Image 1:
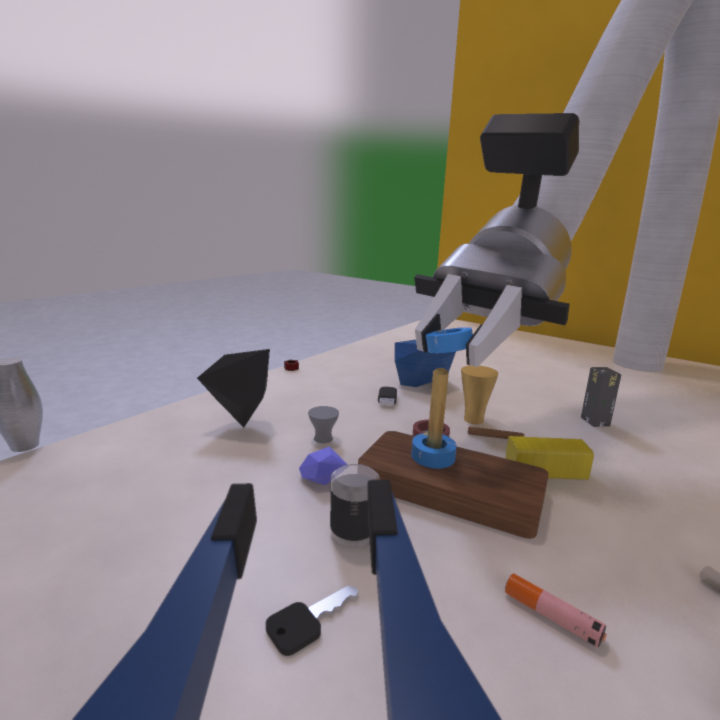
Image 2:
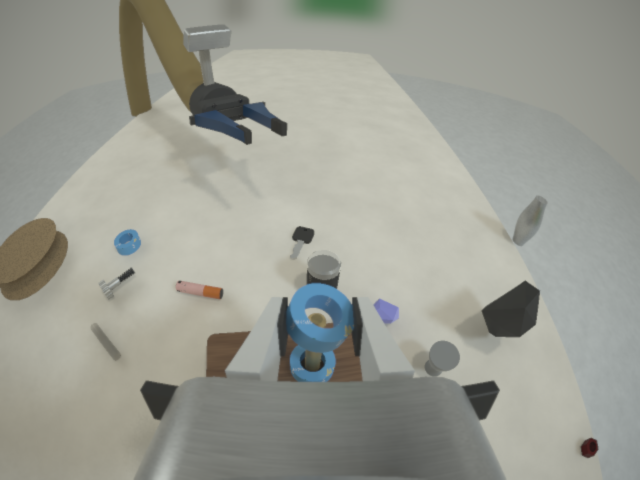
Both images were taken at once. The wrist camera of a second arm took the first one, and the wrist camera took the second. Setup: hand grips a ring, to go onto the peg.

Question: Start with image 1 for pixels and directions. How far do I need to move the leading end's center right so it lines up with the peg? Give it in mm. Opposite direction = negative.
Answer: -5.1
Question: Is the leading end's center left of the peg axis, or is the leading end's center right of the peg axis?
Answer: right
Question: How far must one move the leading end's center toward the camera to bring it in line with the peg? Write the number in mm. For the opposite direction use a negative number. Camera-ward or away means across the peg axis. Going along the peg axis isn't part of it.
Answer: 8.9
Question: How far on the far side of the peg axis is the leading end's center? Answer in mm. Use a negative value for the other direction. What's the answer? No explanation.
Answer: 8.9
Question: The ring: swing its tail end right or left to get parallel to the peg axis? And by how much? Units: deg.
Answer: right, 13°
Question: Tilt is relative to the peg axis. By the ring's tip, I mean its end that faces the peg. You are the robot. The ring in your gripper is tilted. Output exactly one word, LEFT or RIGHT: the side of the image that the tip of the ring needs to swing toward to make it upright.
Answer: LEFT
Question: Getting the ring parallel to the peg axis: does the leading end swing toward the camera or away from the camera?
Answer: away
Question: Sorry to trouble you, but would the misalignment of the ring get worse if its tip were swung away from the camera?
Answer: No
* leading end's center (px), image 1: [451, 348]
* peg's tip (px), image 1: [441, 369]
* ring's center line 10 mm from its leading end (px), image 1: [448, 333]
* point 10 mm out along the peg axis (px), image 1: [442, 354]
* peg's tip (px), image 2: [316, 318]
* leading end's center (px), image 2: [316, 323]
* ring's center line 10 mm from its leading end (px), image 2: [323, 312]
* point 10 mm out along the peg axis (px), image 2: [317, 308]
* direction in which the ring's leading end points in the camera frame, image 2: [-0.31, 0.68, 0.66]
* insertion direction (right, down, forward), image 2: [-0.06, 0.72, 0.69]
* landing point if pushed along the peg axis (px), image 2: [314, 336]
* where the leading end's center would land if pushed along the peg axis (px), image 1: [449, 365]
